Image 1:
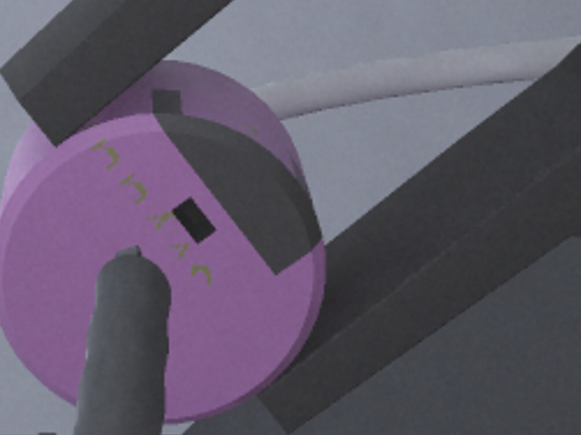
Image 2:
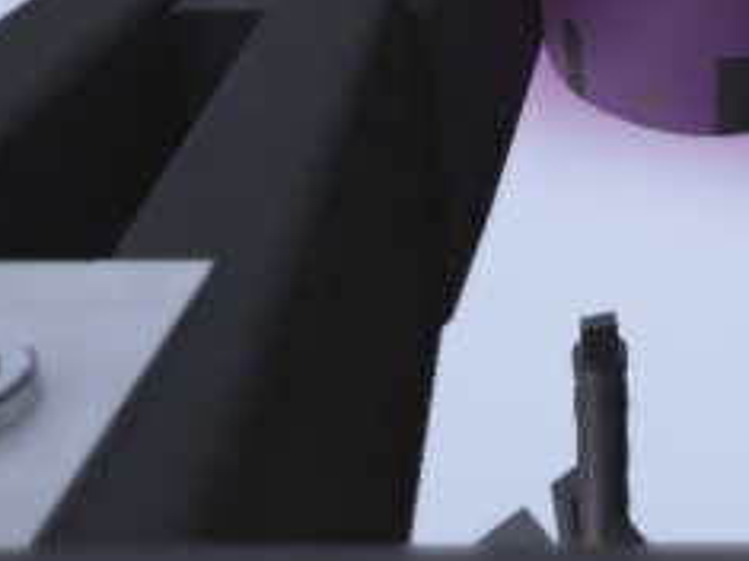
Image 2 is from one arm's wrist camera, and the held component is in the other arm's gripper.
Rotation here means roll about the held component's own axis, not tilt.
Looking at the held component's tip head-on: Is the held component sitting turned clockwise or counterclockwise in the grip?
Clockwise
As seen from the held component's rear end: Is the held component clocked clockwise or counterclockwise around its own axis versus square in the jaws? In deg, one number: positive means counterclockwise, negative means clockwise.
23
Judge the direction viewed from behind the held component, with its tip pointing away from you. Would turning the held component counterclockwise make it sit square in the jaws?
No
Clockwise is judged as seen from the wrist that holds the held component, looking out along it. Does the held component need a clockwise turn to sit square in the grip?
Yes
